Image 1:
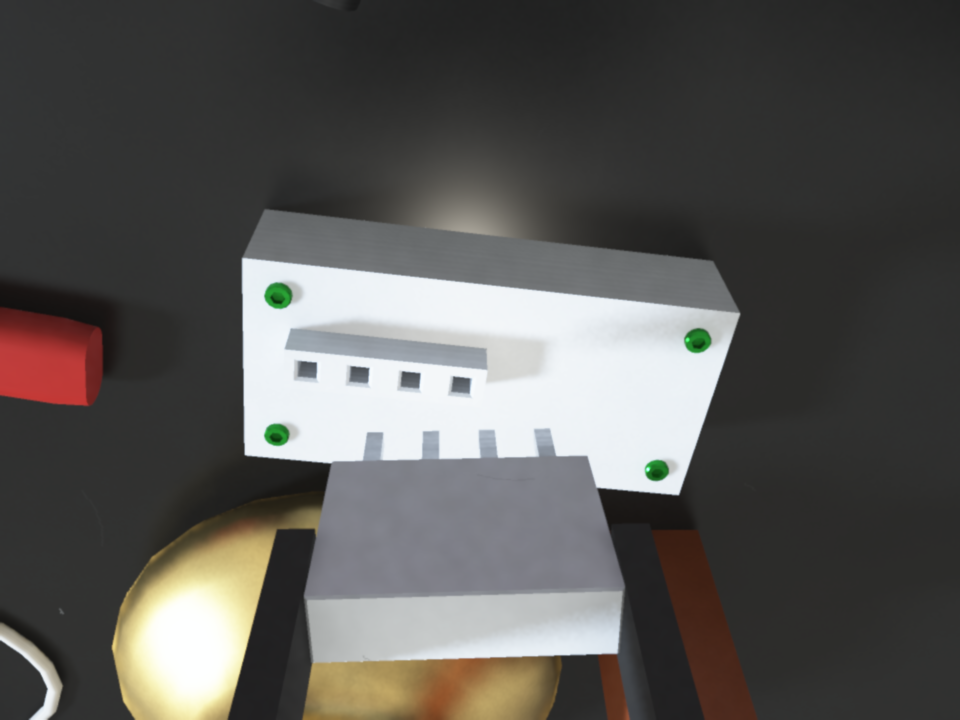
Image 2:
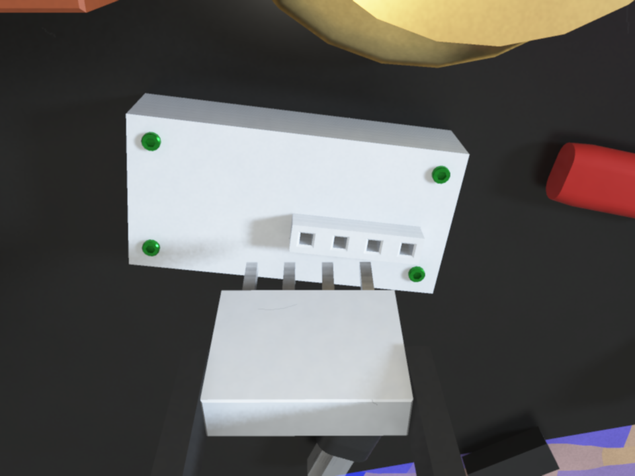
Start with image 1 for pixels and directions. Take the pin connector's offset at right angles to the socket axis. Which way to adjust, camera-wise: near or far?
Near.
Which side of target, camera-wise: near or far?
Far.
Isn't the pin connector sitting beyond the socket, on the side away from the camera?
Yes
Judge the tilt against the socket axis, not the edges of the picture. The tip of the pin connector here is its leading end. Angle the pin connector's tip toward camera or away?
toward
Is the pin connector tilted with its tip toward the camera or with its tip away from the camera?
It's tilted 8° with its tip away from the camera.
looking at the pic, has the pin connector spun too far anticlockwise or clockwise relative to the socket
anticlockwise
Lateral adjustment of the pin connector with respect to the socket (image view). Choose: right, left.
Left
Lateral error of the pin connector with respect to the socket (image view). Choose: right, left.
Right
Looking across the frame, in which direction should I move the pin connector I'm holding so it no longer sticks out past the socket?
To the left.
